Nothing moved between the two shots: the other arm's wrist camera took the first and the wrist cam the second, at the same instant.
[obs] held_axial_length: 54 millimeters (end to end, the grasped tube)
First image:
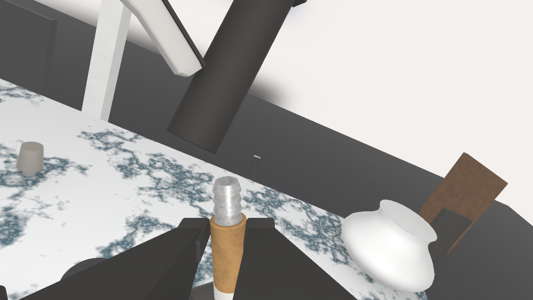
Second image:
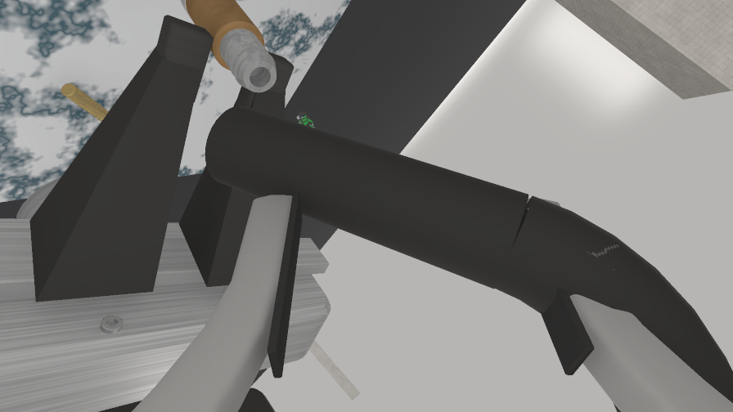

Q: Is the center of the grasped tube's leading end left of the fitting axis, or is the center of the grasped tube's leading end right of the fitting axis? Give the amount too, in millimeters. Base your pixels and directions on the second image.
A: 12 mm left
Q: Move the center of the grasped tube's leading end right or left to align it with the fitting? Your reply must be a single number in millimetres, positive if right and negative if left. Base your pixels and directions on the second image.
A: +12
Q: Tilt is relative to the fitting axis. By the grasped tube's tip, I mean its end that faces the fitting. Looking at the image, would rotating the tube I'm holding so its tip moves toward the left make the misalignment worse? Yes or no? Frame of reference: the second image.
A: Yes
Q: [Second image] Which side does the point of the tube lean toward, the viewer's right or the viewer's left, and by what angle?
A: The viewer's left, 34°
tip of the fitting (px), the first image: (226, 180)
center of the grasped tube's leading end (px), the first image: (191, 142)
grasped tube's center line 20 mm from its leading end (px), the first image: (223, 80)
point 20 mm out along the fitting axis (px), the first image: (223, 121)
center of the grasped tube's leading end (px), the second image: (233, 145)
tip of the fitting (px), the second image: (260, 77)
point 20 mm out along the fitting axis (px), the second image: (296, 128)
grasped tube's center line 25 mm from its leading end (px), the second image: (346, 184)
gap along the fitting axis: 16 mm
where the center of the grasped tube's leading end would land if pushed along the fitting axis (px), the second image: (210, 102)
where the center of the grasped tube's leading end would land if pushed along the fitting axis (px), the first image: (195, 192)
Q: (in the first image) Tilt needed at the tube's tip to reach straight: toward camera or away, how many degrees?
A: Away, 17°
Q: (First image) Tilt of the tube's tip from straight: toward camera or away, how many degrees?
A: Toward, 17°
